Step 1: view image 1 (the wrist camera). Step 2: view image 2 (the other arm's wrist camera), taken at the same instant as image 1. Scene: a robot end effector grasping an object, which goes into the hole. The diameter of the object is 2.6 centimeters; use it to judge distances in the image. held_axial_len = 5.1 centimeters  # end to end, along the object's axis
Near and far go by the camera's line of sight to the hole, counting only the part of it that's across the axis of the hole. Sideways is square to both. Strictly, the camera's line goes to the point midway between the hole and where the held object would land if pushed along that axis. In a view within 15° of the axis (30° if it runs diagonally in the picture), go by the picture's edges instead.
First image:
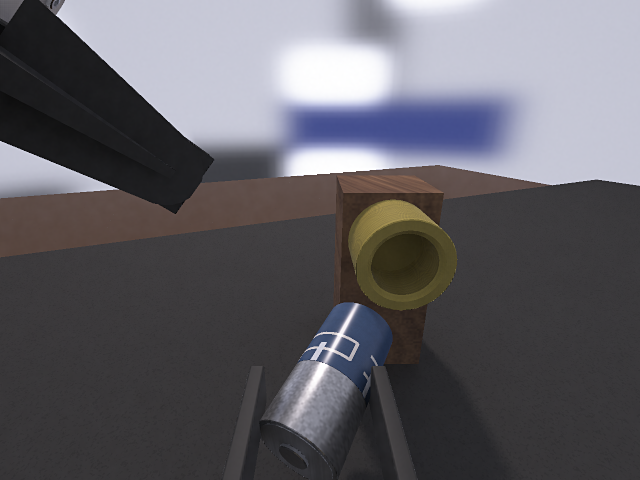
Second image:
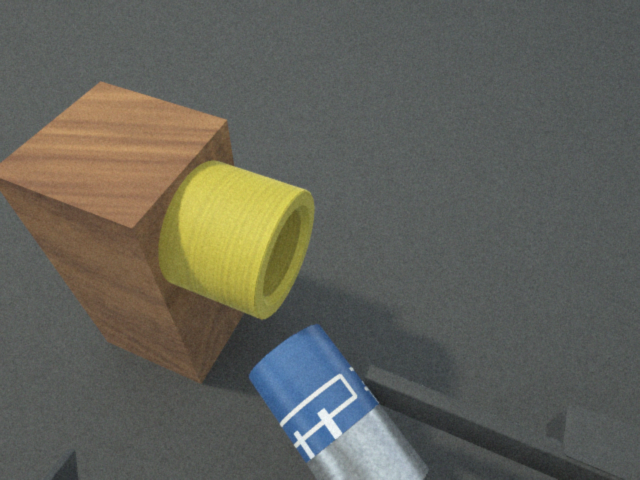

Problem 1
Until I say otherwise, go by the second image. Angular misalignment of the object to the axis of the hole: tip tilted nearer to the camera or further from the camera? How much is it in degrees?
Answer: 3° further
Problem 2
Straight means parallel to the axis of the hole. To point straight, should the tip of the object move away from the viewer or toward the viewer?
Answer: toward
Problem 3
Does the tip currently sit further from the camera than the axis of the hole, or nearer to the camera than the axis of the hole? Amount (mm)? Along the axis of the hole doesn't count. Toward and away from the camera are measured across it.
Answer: 12.4 mm further
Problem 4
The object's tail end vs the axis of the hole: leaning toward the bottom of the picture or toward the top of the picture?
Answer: down
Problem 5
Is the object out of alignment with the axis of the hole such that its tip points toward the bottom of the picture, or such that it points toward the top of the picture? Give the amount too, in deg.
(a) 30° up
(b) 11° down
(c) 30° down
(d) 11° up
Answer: a
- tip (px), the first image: (360, 327)
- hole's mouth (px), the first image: (406, 267)
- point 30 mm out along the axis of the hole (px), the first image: (433, 312)
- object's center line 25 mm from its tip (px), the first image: (333, 380)
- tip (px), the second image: (284, 350)
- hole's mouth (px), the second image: (287, 255)
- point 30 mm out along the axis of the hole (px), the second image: (386, 291)
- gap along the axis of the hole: 6.5 mm
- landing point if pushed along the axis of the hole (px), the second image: (265, 342)
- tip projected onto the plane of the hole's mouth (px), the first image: (358, 318)
